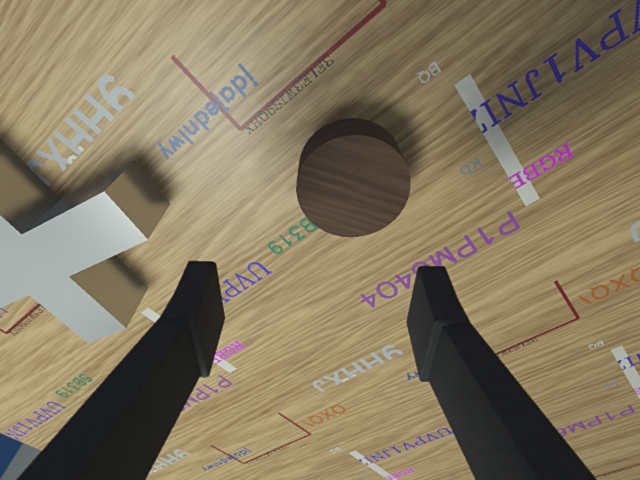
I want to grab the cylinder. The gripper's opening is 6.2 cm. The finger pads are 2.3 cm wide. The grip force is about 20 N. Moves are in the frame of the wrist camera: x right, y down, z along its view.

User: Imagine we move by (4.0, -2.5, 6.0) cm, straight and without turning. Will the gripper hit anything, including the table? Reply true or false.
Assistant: true
